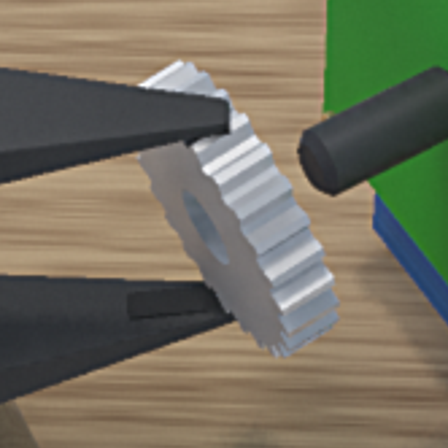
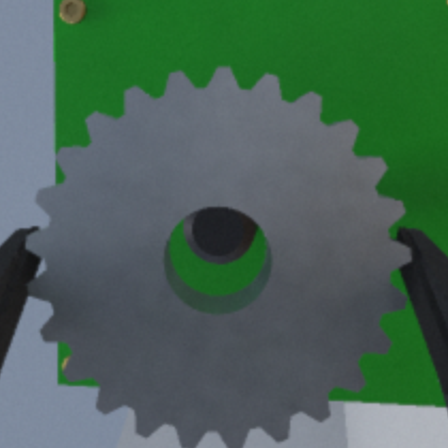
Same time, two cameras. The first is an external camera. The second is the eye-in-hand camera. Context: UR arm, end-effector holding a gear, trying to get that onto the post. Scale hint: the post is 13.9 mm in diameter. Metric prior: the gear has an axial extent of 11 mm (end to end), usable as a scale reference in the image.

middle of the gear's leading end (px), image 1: (255, 196)
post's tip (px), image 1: (311, 167)
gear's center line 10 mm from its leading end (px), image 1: (211, 223)
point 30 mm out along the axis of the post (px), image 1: (175, 235)
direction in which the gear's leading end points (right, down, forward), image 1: [0.84, -0.54, 0.08]
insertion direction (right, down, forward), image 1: [0.86, -0.47, 0.19]
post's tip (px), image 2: (217, 230)
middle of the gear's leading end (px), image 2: (217, 247)
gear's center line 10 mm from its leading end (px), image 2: (217, 258)
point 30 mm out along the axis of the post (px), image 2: (190, 266)
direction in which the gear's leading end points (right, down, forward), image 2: [0.01, -0.01, 1.00]
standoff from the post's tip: 11.9 mm
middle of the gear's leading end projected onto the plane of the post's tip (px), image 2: (226, 234)
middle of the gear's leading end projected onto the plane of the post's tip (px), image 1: (308, 169)
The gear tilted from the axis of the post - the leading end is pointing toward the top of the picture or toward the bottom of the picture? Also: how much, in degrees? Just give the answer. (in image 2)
1° down
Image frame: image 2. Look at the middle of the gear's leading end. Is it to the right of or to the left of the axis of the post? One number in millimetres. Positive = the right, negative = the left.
1.6
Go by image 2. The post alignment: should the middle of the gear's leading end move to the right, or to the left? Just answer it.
left
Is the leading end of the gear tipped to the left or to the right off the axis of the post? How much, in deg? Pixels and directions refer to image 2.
7° left
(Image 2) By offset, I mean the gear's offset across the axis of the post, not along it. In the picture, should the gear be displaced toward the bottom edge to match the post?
No
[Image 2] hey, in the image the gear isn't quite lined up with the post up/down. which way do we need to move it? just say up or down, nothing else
up
